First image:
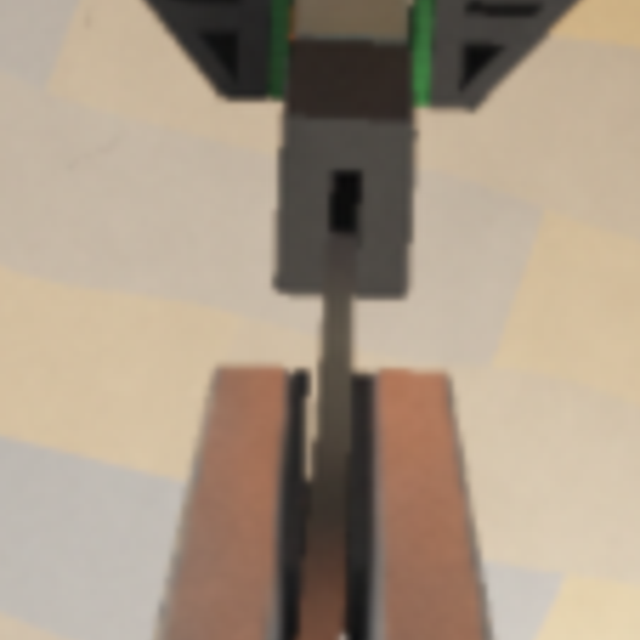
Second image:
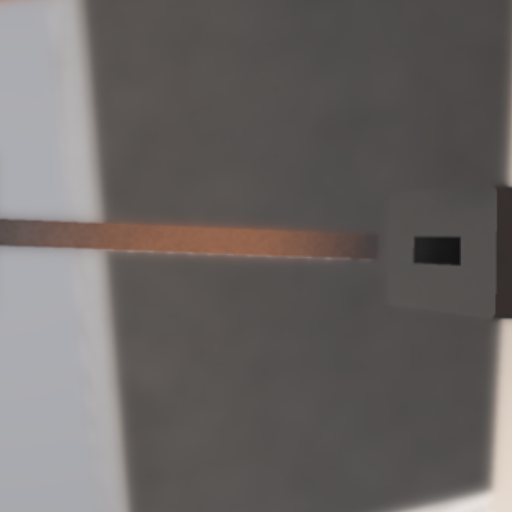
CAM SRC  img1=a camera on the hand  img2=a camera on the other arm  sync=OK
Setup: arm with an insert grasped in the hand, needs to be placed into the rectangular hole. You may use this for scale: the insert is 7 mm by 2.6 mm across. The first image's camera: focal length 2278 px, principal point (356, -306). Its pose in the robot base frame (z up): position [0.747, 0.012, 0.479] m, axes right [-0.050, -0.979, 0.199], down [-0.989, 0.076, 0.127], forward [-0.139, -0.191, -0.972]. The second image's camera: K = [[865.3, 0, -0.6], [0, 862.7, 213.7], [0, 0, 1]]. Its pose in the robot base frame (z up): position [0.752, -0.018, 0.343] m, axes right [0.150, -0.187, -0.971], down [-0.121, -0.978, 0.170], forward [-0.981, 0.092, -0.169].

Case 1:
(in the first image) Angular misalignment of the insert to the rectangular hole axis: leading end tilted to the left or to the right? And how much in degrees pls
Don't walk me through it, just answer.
Right, 0.7°

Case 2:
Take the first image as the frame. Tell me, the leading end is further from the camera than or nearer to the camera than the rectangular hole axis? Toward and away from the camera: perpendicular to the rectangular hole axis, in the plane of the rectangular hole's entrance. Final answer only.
Further
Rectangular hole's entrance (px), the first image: (344, 209)
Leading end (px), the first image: (341, 272)
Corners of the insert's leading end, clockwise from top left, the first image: (327, 233), (357, 234), (355, 311), (325, 310)
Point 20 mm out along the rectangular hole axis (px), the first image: (343, 299)
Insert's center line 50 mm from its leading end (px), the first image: (325, 572)
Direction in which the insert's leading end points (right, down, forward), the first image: [0.01, -0.14, 0.99]
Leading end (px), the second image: (358, 247)
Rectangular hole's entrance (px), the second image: (436, 250)
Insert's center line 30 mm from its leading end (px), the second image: (71, 235)
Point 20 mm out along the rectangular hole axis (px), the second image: (245, 245)
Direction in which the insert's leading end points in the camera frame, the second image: [0.99, 0.04, 0.15]
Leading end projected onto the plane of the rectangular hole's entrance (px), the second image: (415, 249)
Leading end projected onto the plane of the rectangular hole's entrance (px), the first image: (342, 244)

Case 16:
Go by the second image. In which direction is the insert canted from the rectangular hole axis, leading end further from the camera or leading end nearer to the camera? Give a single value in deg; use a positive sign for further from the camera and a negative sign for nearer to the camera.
0.0
